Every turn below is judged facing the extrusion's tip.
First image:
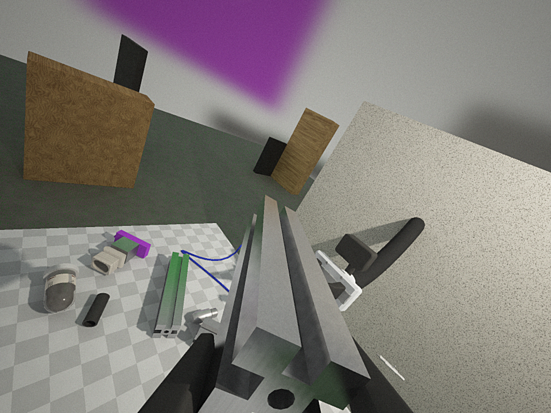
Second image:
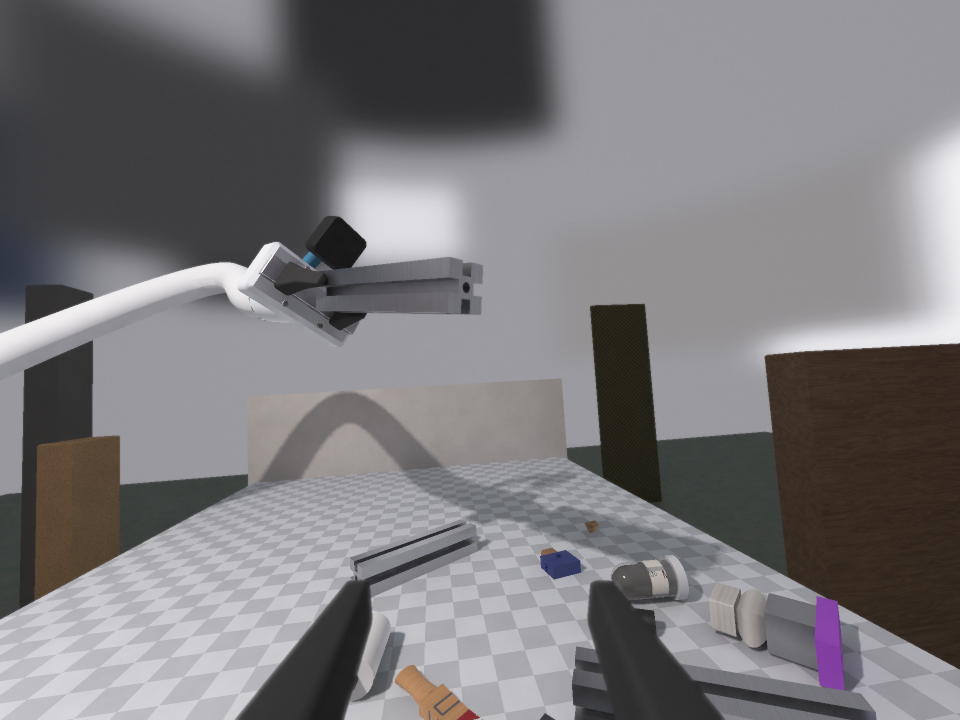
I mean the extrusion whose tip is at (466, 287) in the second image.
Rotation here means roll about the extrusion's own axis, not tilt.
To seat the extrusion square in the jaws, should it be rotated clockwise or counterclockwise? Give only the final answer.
Clockwise

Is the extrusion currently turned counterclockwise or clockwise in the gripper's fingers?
Counterclockwise
